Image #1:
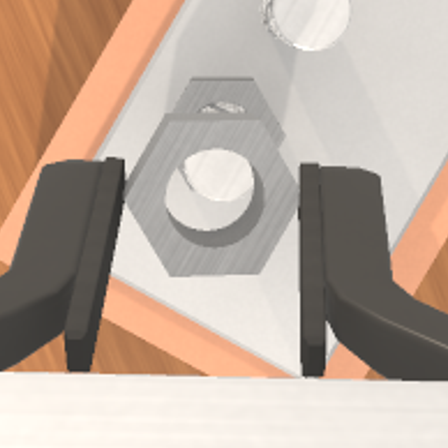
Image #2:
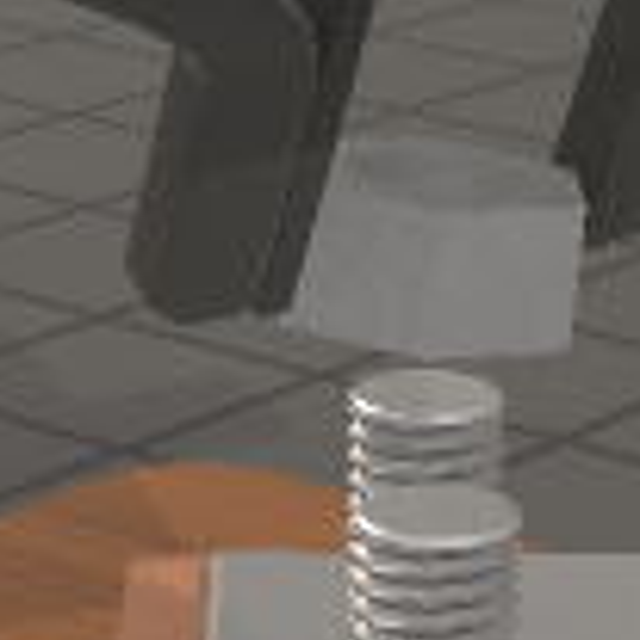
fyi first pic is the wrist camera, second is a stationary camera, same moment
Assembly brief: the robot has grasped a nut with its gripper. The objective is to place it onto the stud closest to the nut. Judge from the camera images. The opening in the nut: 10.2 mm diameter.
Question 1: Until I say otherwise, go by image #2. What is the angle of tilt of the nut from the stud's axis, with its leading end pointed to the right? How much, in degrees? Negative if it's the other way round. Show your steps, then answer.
Leading end at (420, 319)
10 mm back along its center line: (440, 147)
If it were straight, that would be at (424, 148)
The difference has a component of 15.9 px to the right
At about 18.13 px/mm, that's 15.9 / 18.13 = 0.9 mm
Its rear end leans asin(0.9 / 10) = 5° that way, so its leading end points to the left
Final answer: -5
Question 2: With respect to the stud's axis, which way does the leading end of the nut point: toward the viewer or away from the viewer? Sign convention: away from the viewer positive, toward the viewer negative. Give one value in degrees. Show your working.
Leading end at (420, 319)
10 mm back along its center line: (440, 147)
If it were straight, that would be at (424, 148)
The difference has a component of 2.3 px away from the viewer
At about 4.7 px/mm, that's 2.3 / 4.7 = 0.5 mm
Its rear end leans asin(0.5 / 10) = 3° that way, so its leading end points toward the viewer
Final answer: -3
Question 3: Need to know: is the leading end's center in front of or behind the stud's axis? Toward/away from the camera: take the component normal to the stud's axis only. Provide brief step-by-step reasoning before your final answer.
Leading end at (420, 319), stud at (437, 510)
Gap along the axis ≈ 12.1 mm
Pushed straight on, it lands at (416, 519)
Its miss has a component of 9.7 px toward the viewer
Scale that way ≈ 6.12 px/mm
Offset = 9.7 / 6.12 = 1.6 mm
Final answer: In front
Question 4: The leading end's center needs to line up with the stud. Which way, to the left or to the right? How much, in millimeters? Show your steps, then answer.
Leading end at (420, 319), stud at (437, 510)
Gap along the axis ≈ 12.1 mm
Pushed straight on, it lands at (416, 519)
Its miss has a component of 20.5 px to the left
Scale that way ≈ 17.52 px/mm
Offset = 20.5 / 17.52 = 1.2 mm
Final answer: 1.2 mm right
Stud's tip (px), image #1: (223, 162)
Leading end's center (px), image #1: (207, 184)
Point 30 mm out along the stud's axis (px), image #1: (225, 208)
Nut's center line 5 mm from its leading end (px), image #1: (212, 192)
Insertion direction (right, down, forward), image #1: [-0.06, -0.07, 1.00]
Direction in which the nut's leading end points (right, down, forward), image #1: [-0.16, -0.08, 0.98]
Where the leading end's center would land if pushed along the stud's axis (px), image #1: (208, 168)
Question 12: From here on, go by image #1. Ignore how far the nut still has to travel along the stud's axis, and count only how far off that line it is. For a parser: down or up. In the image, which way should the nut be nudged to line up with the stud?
up
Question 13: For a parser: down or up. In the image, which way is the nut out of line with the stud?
down
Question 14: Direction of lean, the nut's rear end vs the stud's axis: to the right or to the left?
Right
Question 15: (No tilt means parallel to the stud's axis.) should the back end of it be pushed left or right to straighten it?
left
